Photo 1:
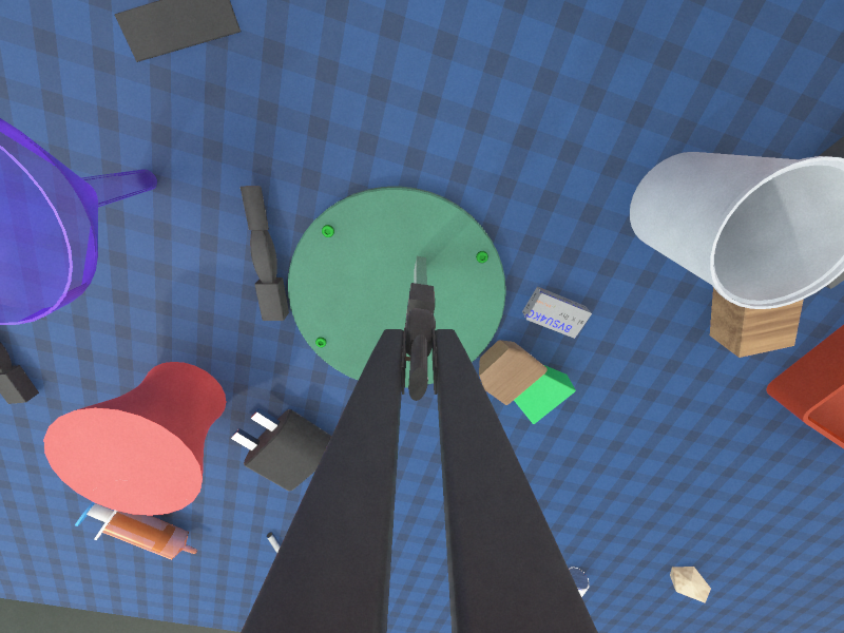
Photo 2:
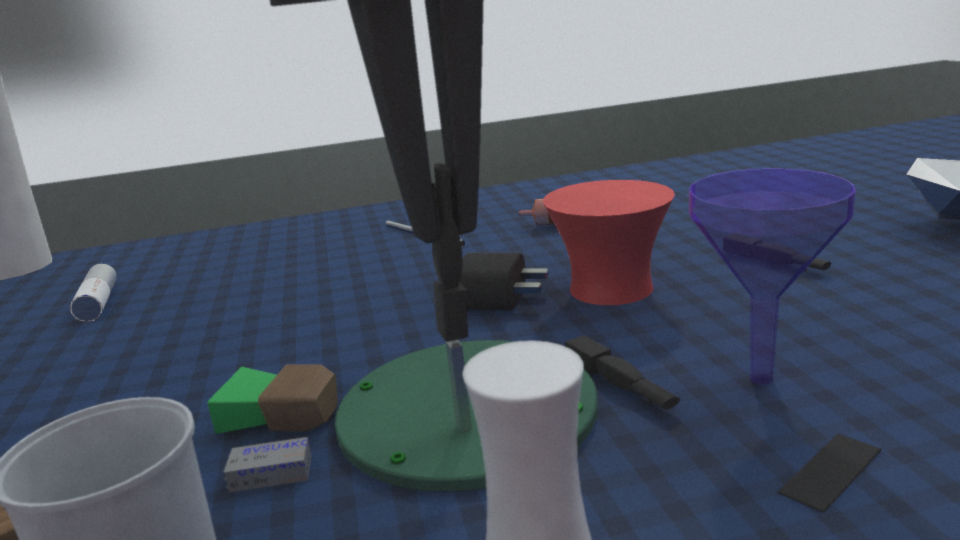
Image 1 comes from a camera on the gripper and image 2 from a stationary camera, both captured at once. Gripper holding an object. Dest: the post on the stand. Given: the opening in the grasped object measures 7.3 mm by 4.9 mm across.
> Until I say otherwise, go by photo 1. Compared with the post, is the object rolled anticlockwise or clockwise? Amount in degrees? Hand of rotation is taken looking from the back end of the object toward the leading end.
anticlockwise, 1°

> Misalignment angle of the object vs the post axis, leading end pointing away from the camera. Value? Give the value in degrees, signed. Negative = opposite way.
6

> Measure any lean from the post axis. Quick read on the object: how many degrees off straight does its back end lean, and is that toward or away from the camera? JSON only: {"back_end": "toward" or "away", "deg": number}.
{"back_end": "toward", "deg": 6}

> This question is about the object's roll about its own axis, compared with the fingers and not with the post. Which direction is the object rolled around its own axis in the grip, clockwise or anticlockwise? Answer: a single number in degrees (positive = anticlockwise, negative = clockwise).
-9

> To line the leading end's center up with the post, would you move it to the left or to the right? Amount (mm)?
0 mm

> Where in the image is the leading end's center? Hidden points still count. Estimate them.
(420, 297)

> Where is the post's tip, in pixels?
(420, 294)

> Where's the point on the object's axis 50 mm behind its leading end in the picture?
(418, 354)

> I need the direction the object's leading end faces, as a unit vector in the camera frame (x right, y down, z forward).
[0.01, -0.38, 0.92]

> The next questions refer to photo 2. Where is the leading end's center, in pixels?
(452, 333)

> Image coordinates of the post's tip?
(453, 340)

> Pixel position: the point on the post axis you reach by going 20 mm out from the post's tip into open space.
(447, 293)

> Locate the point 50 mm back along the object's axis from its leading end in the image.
(444, 211)

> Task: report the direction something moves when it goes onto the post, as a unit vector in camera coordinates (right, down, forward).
[0.10, 0.93, 0.35]

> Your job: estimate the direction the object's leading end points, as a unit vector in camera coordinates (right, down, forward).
[0.04, 0.90, 0.42]

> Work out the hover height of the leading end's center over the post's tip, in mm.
3 mm

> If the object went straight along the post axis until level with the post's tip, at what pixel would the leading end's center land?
(453, 340)

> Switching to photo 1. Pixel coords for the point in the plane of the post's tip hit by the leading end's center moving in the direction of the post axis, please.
(420, 294)
